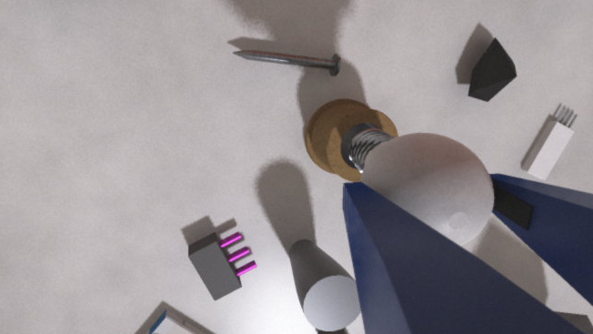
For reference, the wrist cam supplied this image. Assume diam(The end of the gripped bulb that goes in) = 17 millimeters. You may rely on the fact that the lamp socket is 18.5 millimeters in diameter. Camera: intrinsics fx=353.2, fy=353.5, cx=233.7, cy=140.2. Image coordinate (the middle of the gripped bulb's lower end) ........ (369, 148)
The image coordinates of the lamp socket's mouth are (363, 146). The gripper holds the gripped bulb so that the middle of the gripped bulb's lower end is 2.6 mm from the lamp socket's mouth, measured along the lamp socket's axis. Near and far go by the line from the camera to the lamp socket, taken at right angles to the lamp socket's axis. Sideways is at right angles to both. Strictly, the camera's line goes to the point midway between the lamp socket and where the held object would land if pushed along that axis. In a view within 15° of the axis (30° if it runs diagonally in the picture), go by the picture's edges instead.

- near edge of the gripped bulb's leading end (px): (352, 140)
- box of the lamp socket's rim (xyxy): [340, 122, 386, 169]
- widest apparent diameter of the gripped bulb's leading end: 42 px
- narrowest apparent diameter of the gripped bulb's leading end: 37 px
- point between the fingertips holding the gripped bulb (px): (417, 188)
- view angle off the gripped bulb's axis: 29°
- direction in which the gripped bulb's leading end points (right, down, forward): [-0.03, -0.30, 0.95]
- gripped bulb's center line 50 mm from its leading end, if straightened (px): (470, 194)
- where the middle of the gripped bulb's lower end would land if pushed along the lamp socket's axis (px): (366, 147)
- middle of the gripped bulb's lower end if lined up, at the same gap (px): (366, 148)

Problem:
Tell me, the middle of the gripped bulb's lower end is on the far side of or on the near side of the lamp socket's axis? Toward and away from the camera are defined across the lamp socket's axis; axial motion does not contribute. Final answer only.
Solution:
far side

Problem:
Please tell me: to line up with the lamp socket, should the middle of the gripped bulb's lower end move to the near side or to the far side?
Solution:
near side

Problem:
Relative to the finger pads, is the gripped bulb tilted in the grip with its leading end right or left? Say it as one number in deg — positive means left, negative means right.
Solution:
0

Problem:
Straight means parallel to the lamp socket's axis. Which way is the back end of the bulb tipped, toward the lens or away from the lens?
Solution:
Toward the lens

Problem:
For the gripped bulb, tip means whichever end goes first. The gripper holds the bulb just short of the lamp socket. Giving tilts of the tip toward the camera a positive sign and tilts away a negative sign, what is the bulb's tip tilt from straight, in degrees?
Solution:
-2°

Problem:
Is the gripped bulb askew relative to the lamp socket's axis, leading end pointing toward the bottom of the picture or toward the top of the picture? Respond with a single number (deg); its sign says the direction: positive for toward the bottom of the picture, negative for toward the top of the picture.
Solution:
-7

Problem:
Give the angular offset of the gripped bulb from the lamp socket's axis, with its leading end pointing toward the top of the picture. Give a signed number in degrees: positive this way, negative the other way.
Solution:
7
